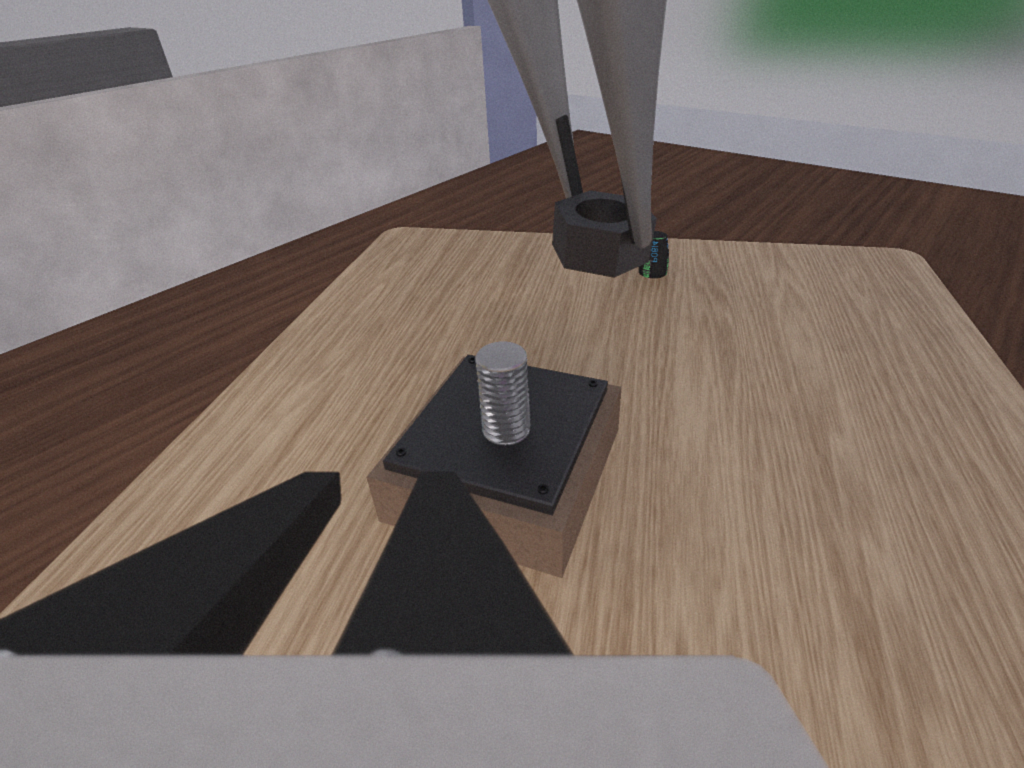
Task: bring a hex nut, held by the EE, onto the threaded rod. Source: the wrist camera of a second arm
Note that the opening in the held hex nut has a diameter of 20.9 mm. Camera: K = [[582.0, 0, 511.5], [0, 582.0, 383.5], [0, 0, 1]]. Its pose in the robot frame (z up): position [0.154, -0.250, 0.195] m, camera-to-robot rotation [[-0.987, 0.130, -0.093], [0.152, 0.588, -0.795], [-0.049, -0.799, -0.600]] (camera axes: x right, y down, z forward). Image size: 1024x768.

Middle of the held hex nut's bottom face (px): [599, 253]
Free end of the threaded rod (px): [501, 354]
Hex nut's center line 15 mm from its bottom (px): [604, 215]
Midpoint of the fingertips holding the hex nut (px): [607, 225]
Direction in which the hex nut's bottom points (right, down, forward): [-0.02, 0.77, 0.64]
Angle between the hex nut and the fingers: 17 degrees
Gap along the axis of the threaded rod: 28 mm
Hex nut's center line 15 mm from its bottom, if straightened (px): [600, 214]
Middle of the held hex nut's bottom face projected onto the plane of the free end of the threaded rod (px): [596, 318]

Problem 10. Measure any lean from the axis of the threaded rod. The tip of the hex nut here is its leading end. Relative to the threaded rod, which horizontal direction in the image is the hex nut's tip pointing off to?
Left

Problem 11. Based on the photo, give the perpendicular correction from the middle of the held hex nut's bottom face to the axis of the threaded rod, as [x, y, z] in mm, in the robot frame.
[41.2, 16.9, 0.0]

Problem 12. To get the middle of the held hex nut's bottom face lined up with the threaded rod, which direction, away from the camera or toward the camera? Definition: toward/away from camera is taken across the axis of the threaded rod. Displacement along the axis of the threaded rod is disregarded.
Toward

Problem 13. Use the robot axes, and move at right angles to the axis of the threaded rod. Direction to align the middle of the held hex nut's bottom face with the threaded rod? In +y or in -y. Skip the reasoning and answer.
+y

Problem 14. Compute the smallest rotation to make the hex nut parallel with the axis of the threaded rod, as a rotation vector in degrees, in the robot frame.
[4, 3, 0]

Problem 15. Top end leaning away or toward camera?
toward

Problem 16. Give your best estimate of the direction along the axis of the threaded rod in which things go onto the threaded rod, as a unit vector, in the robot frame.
[0.00, 0.00, -1.00]

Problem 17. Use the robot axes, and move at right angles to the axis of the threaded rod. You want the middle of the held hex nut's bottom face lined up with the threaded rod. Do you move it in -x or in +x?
+x
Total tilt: 5 degrees
